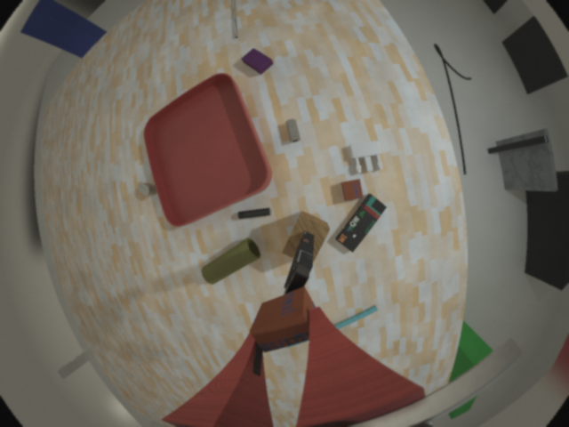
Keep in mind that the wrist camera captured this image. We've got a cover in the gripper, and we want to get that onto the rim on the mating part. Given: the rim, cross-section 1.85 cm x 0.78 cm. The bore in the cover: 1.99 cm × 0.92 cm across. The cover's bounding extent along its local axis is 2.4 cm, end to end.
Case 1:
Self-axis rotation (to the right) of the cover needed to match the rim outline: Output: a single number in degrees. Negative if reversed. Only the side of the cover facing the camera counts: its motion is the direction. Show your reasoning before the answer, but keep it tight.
Across its leading end, its midline runs from (268, 312) to (310, 296)
Matched to the rim, that would run from (279, 321) to (299, 286)
So it's rolled about 38° to the right
Final answer: -38
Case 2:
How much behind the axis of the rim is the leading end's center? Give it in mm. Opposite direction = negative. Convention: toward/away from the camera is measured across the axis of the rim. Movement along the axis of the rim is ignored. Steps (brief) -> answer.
Leading end at (288, 304), rim at (295, 288)
Gap along the axis ≈ 16.2 mm
Pushed straight on, it lands at (292, 290)
Its miss has a component of 2.7 px away from the viewer
Scale that way ≈ 1.59 px/mm
Offset = 2.7 / 1.59 = 1.7 mm
Final answer: 1.7
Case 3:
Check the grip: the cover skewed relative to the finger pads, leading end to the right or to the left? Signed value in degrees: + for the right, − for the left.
-2
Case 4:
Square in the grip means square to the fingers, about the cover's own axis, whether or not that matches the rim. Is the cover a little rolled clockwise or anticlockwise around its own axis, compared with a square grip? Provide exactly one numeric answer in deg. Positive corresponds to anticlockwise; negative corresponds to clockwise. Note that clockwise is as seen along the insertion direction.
-3
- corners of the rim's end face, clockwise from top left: (296, 271), (309, 277), (294, 303), (282, 298)
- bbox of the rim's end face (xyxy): [282, 271, 309, 303]
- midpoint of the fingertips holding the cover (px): (284, 323)
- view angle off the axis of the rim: 26°
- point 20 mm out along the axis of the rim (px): (291, 306)
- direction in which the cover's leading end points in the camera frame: [0.12, -0.11, 0.99]
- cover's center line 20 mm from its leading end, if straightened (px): (282, 329)
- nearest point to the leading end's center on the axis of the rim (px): (292, 302)
